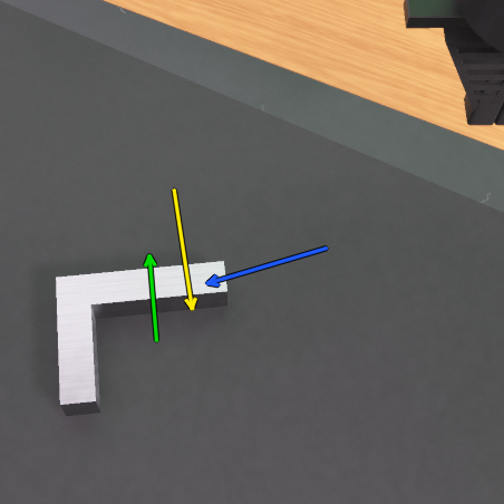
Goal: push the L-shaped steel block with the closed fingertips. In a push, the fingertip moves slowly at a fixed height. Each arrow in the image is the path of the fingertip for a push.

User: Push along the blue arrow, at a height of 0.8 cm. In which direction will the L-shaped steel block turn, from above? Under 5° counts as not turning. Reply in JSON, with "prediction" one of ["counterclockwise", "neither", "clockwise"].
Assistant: {"prediction": "neither"}
